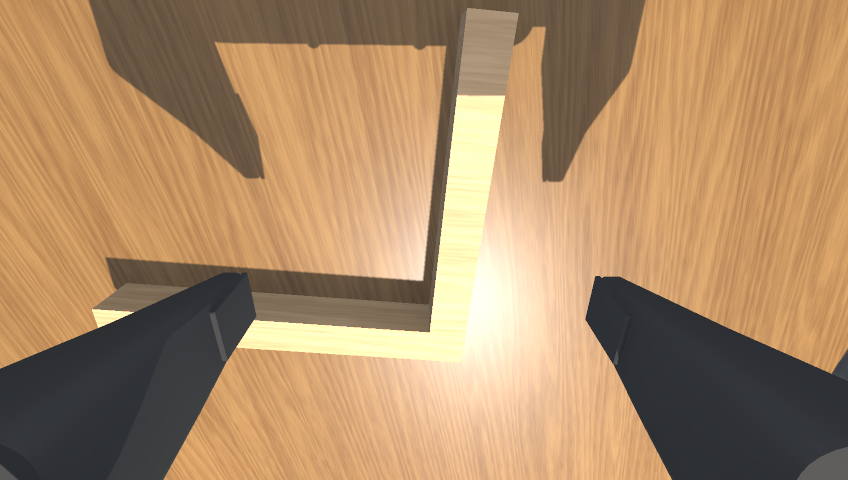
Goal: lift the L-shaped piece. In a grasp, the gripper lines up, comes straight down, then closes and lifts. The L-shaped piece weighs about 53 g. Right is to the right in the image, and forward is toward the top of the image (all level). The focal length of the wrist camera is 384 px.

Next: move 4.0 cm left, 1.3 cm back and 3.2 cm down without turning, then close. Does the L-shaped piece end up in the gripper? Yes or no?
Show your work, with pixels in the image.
Open fingertips: (193, 277) and (457, 280)
Their height above the table: 1.5 cm
Way in: a finger hits the L-shaped piece at (462, 268).
Answer: No

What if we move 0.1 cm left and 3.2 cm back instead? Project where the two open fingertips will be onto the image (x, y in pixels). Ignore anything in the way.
(266, 370) and (569, 373)

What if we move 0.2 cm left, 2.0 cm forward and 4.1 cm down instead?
(280, 193) and (554, 196)

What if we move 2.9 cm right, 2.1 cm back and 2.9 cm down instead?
(361, 297) and (623, 300)
